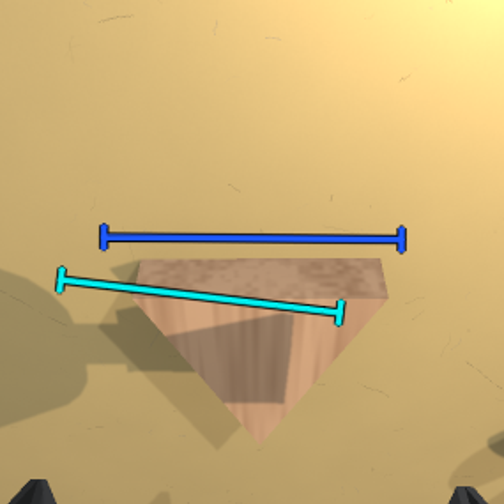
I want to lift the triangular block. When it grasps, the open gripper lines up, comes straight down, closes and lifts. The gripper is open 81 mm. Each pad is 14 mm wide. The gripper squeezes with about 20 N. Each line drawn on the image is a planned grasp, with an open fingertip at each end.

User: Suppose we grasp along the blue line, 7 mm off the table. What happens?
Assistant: The fingers miss it, and close on air.
